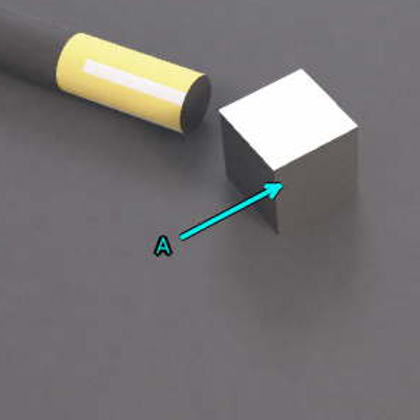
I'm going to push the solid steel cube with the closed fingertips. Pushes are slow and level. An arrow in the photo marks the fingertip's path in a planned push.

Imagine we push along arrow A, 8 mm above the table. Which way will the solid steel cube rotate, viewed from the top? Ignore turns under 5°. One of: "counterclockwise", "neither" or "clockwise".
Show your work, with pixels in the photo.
The push goes from (182, 237) to (279, 185).
In the photo, it goes mostly right.
The center of mass is at (290, 151). Projected to the push's height, it's at (290, 161).
The push's line passes below the center of mass.
Pushing right, below the center of mass, turns it counterclockwise.
Answer: counterclockwise
